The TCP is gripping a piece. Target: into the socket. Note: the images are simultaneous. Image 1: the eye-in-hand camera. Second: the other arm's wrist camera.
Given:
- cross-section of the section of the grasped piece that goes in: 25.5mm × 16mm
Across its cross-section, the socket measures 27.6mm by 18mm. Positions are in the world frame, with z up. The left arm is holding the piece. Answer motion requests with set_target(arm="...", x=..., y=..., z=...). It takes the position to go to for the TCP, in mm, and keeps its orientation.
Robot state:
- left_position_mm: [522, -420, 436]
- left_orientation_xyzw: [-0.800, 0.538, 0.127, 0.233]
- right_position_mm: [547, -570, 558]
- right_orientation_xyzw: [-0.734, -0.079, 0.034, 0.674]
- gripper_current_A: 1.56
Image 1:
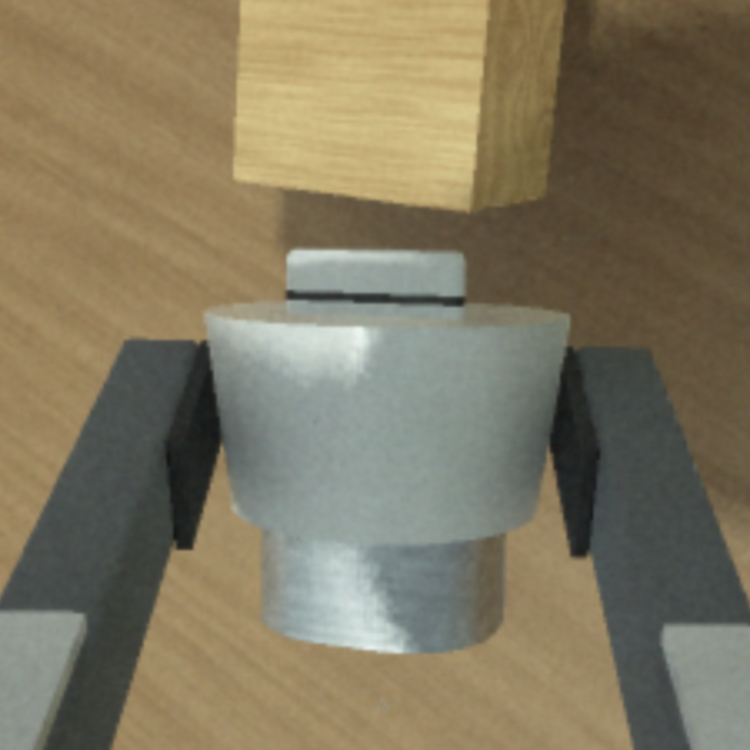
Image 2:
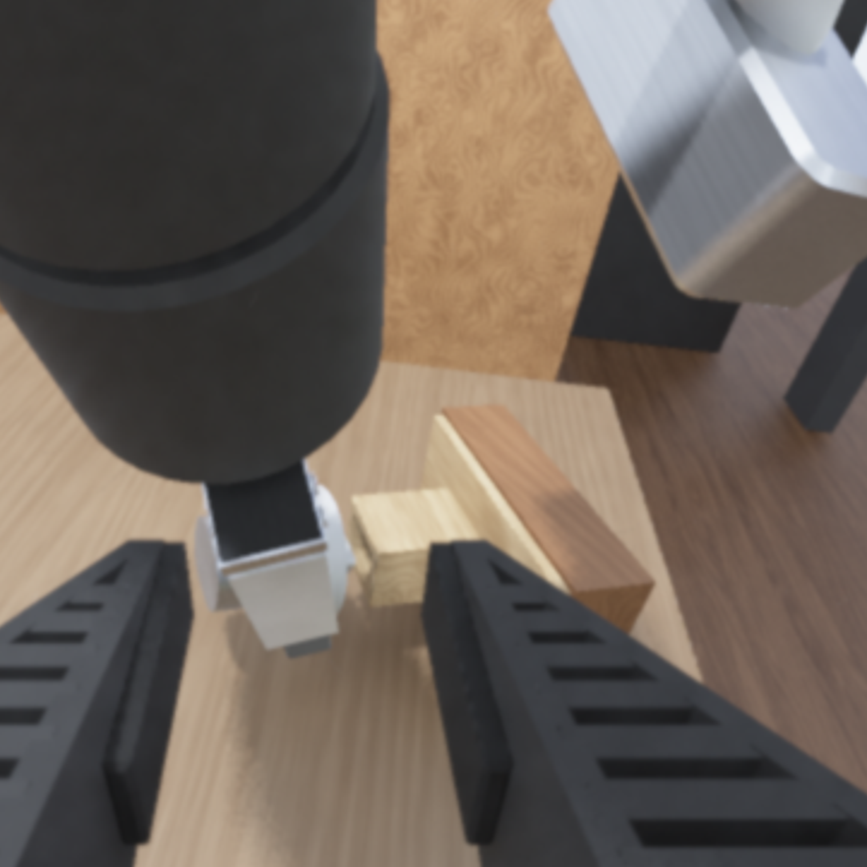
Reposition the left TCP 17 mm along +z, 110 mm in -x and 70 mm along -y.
set_target(arm="left", x=412, y=-490, z=453)
